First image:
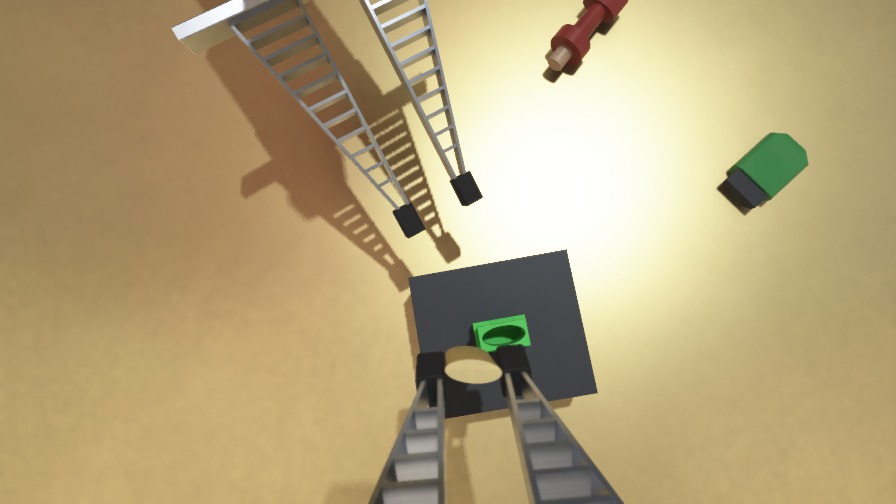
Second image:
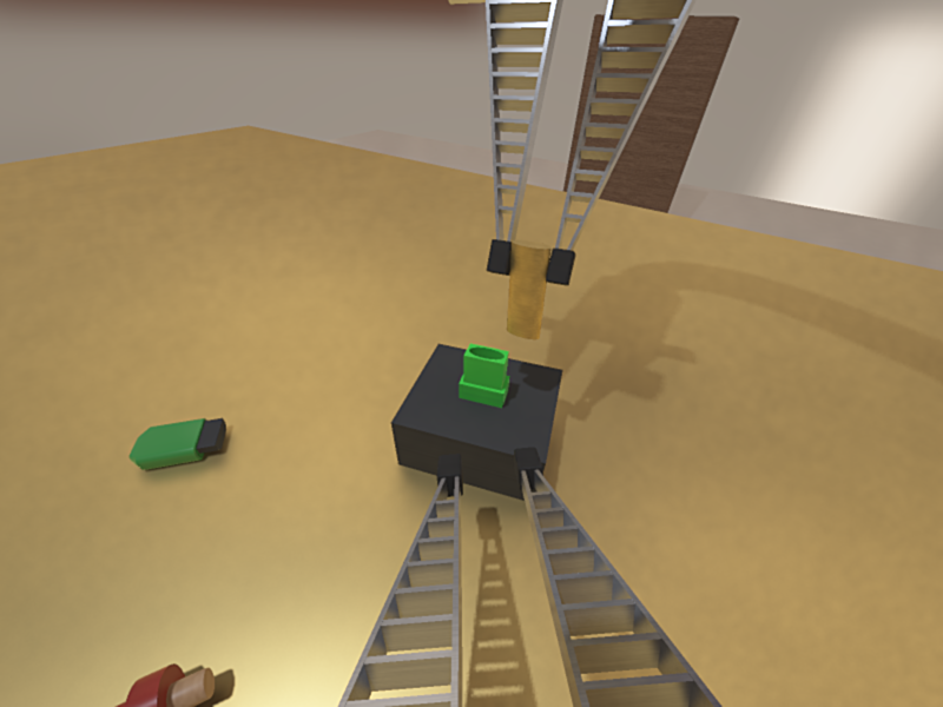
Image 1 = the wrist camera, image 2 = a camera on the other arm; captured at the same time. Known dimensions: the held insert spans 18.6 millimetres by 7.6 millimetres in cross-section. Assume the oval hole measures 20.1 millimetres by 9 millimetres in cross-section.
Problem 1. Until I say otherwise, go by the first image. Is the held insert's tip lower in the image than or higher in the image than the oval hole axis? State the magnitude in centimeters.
Lower, 0.8 cm
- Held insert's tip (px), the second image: (522, 333)
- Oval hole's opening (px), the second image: (486, 353)
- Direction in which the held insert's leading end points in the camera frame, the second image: [0.01, 0.78, 0.63]
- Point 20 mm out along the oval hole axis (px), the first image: (506, 337)
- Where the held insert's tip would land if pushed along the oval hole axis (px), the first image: (468, 352)
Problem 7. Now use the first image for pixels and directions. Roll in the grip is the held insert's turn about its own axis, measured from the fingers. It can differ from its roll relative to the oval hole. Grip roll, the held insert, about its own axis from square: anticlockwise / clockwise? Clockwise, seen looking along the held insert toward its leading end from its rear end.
Clockwise
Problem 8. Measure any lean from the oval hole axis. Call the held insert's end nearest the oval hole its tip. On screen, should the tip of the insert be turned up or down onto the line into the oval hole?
down
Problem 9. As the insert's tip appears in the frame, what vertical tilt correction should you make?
Tip tilted down
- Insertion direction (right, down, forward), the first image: [0.06, 0.15, 0.99]
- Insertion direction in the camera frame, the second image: [-0.02, 0.74, 0.67]
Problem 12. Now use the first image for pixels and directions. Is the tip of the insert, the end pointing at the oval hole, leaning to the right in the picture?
No
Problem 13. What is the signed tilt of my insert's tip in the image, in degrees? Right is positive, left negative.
-3°
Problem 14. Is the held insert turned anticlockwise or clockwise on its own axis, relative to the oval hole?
Clockwise
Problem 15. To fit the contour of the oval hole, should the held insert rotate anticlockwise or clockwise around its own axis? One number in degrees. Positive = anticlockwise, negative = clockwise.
13
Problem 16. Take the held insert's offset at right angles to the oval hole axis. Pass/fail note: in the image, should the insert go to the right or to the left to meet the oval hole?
To the right
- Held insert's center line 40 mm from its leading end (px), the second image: (529, 259)
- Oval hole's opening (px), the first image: (503, 335)
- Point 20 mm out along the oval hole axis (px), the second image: (488, 323)
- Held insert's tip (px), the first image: (467, 354)
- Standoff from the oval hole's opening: 1.4 cm
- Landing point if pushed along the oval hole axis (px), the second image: (519, 354)
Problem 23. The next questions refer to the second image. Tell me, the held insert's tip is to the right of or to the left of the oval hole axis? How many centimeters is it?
Right, 1.8 cm
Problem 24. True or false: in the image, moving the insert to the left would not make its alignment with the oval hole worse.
True
